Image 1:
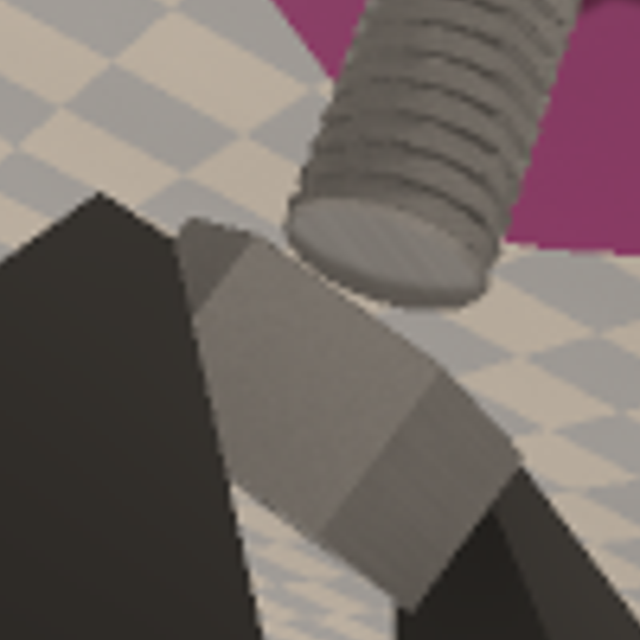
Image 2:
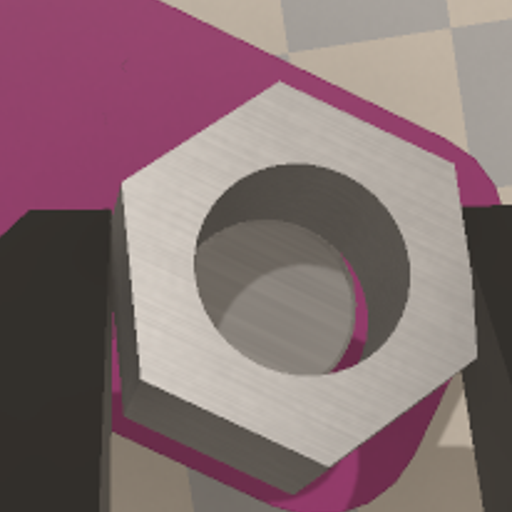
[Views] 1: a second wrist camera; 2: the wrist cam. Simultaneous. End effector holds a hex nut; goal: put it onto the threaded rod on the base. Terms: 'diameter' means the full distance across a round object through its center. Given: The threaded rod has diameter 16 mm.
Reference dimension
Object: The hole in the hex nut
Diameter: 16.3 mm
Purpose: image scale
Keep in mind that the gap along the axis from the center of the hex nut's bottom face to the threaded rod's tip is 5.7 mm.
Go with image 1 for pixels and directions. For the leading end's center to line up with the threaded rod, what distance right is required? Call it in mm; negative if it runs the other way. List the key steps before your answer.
Leading end at [355, 333], threaded rod at [381, 263]
Gap along the axis ≈ 5.7 mm
Pushed straight on, it lands at [380, 263]
Its miss has a component of 1.3 px left
Scale that way ≈ 13.87 px/mm
Offset = 1.3 / 13.87 = 0.1 mm
Final answer: 0.1
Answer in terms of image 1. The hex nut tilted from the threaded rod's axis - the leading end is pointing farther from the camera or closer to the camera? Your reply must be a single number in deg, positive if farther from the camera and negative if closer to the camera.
-13
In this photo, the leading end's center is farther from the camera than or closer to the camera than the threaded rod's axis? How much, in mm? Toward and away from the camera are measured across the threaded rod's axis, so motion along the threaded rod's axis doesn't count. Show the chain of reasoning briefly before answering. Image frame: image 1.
Leading end at [355, 333], threaded rod at [381, 263]
Gap along the axis ≈ 5.7 mm
Pushed straight on, it lands at [380, 263]
Its miss has a component of 0.4 px farther from the camera
Scale that way ≈ 5.5 px/mm
Offset = 0.4 / 5.5 = 0.1 mm
Final answer: 0.1 mm farther
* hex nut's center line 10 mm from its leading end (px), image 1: [271, 445]
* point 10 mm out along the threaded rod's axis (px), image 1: [338, 387]
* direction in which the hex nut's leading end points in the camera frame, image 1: [0.60, -0.80, 0.07]
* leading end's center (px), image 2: [270, 315]
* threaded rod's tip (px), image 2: [266, 309]
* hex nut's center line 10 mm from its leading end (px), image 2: [294, 281]
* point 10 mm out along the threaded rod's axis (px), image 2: [272, 321]
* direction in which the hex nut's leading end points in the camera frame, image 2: [-0.17, 0.28, 0.94]
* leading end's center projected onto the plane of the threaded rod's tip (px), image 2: [267, 308]
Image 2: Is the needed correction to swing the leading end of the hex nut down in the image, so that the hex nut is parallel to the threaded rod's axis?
no
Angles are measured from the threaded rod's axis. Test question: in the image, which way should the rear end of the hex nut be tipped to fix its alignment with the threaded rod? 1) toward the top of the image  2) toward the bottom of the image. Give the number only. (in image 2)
2
